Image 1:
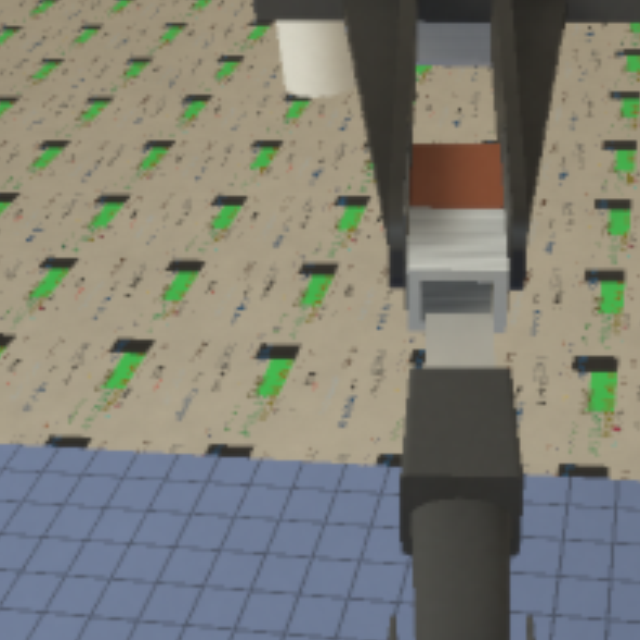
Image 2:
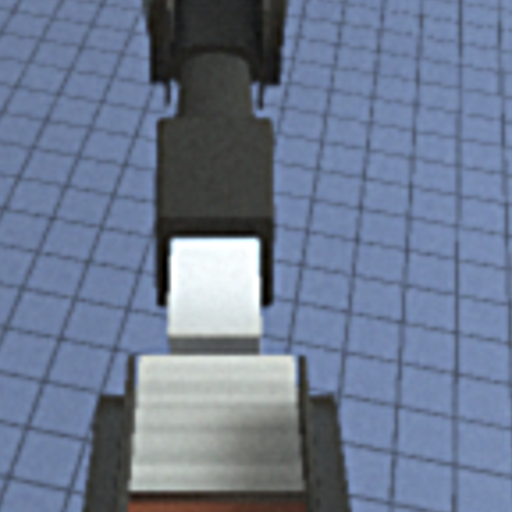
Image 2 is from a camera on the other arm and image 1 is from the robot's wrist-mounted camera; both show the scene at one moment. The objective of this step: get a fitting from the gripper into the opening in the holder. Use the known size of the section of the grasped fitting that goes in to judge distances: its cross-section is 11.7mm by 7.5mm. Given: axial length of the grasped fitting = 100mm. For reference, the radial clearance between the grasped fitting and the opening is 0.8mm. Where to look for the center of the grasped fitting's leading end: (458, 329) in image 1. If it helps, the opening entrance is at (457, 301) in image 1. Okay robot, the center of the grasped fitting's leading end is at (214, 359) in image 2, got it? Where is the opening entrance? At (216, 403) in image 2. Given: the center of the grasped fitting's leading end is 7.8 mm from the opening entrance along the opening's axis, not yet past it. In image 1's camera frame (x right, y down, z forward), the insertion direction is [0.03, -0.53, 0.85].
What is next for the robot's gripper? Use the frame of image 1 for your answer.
It's lined up and straight, so push it straight in.
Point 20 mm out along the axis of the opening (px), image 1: (457, 374)
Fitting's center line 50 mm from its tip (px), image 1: (461, 550)
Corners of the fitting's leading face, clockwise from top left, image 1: (427, 313), (490, 314), (489, 345), (427, 345)
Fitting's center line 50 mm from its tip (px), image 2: (215, 140)
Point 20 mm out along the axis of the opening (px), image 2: (216, 294)
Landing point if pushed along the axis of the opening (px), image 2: (214, 405)
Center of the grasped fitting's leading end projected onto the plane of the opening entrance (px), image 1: (458, 302)
